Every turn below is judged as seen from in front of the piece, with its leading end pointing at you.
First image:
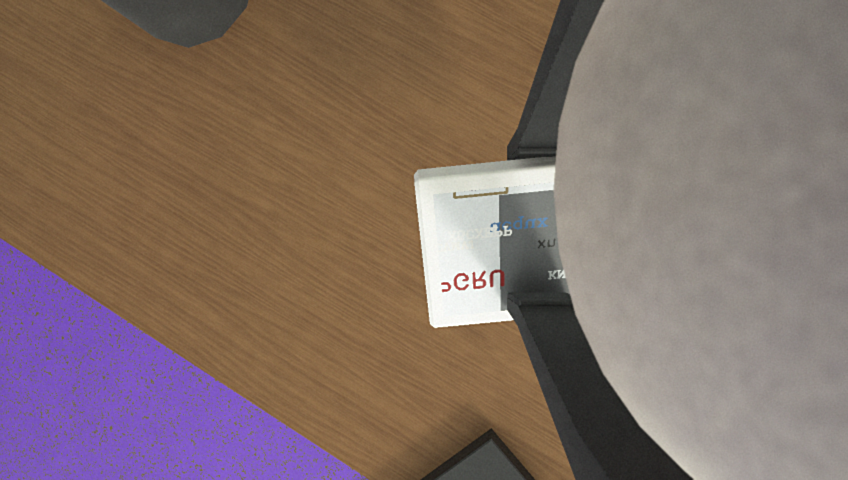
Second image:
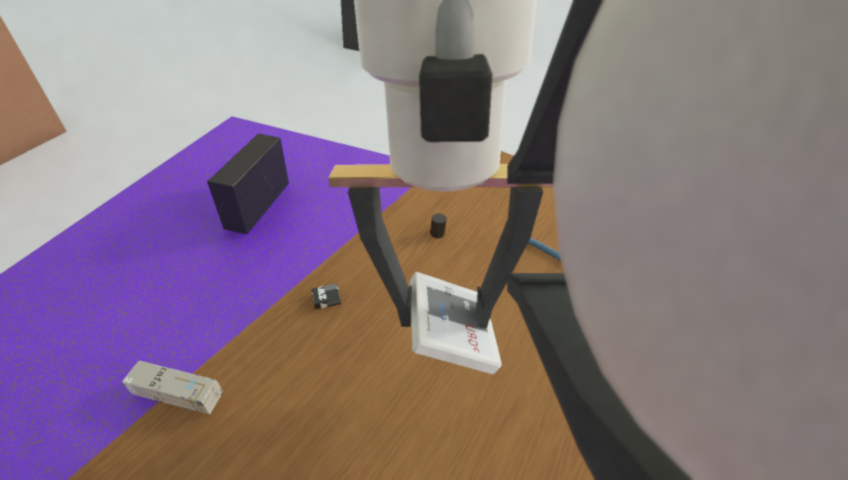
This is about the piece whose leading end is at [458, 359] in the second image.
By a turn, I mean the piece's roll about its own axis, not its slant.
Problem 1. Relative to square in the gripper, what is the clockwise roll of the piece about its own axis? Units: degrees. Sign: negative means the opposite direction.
27
